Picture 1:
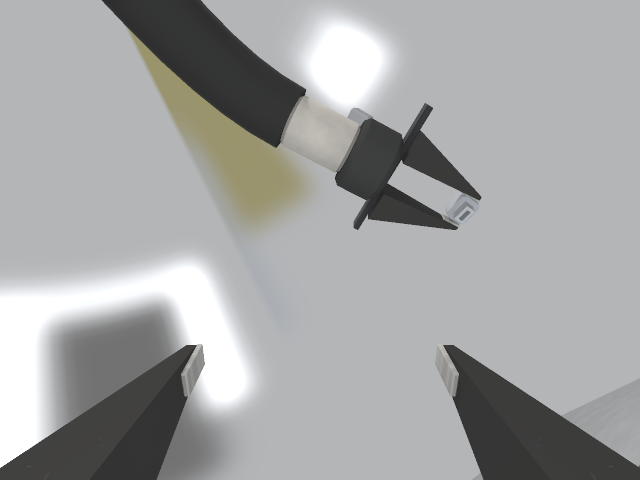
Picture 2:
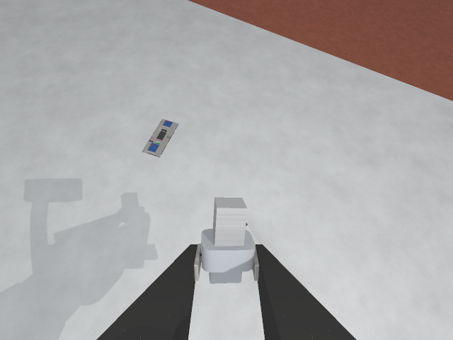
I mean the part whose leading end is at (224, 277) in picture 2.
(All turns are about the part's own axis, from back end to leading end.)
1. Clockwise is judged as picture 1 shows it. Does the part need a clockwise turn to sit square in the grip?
No
